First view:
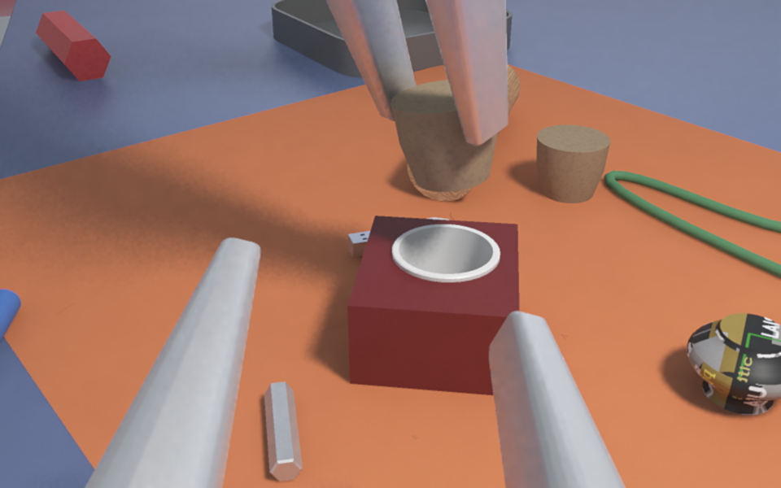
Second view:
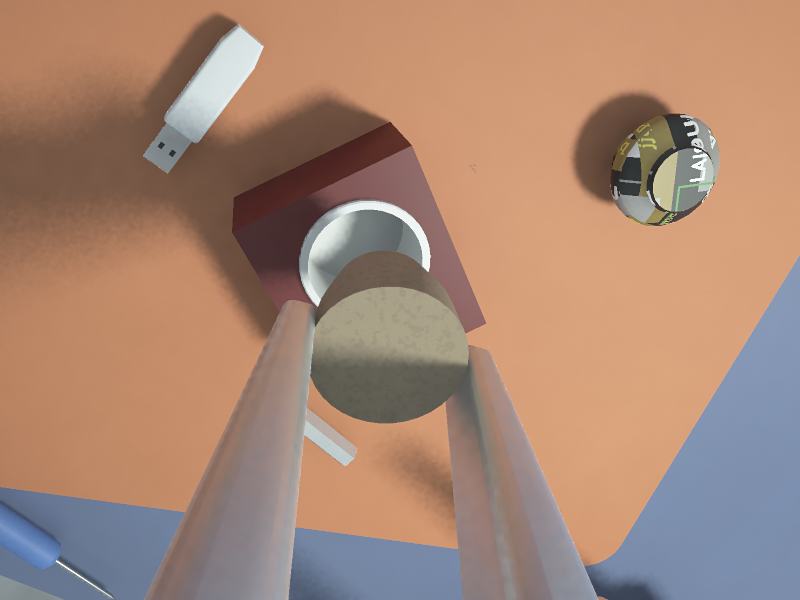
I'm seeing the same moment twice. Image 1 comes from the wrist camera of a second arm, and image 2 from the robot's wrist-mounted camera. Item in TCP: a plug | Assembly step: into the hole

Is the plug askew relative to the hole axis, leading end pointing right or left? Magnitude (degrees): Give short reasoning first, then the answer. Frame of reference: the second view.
Leading end at (382, 296)
20 mm back along its center line: (386, 339)
If it were straight, that would be at (399, 336)
The difference has a component of 12.8 px left
At about 4.64 px/mm, that's 12.8 / 4.64 = 2.8 mm
Its tail end leans asin(2.8 / 20) = 8° that way, so its leading end points right
Answer: Right, 8°
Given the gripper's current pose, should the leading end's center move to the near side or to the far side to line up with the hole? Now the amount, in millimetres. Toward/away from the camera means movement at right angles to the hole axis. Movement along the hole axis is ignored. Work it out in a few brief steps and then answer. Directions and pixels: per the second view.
The second view: leading end at (382, 296), hole at (366, 264)
The first view: leading end at (452, 176), hole at (445, 249)
Let g be the gap along the axis, d the offset away from the second view's camera, and s the offset to the right in the second view
s ≈ 0.9 mm
In the second view it looks 8.6 mm out along the axis: 0.42 g + 0.91 d - 0.01 s = 8.6
In the first view it looks 23.9 mm out along the axis: 0.87 g - 0.5 d - 0.06 s = 23.9
Solving: g = 26.1 mm, d = -2.6 mm
Answer: Far side, 2.6 mm
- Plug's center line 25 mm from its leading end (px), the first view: (444, 103)
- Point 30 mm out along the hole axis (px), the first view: (449, 168)
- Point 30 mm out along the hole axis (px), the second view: (385, 313)
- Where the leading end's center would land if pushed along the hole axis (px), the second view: (366, 256)
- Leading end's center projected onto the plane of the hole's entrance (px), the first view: (449, 245)
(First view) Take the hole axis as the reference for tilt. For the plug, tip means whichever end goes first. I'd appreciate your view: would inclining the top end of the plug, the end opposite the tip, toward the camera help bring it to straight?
Yes
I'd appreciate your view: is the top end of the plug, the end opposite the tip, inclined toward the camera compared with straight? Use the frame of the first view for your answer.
No
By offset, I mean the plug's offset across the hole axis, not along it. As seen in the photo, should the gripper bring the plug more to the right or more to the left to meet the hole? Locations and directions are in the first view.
It should bring it more to the left.
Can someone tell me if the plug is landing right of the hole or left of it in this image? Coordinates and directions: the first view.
It's landing right of it.
